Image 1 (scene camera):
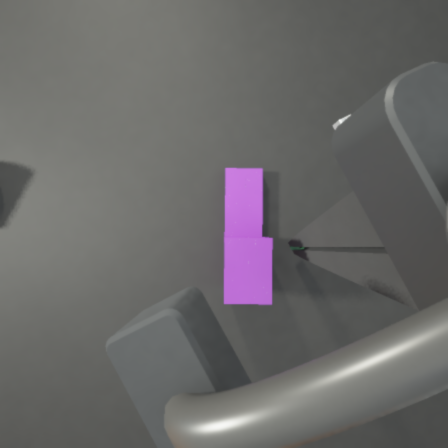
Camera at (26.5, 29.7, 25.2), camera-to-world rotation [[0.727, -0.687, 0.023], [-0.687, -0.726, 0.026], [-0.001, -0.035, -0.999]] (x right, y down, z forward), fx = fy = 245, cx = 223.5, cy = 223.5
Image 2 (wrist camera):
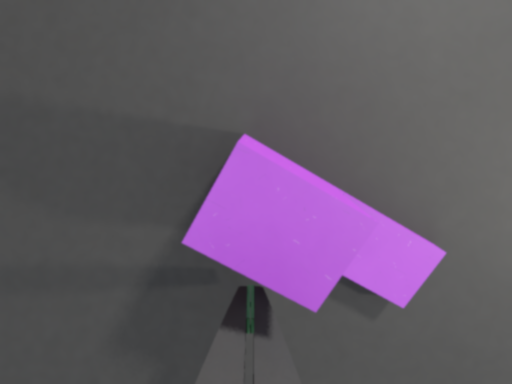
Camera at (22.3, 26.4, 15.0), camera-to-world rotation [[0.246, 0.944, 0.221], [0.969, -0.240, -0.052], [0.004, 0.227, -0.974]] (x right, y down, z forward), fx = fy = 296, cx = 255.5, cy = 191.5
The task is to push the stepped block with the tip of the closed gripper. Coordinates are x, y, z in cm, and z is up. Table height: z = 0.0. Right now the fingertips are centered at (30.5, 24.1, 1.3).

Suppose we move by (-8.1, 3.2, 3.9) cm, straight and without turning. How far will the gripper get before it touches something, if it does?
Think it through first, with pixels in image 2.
Path of the gripper's tip: (250, 291) to (283, 120)
Height above the table: 1.3 cm to 5.2 cm
After 2.8 cm, a finger hits the stepped block at (301, 304).
Answer: About 2.8 cm
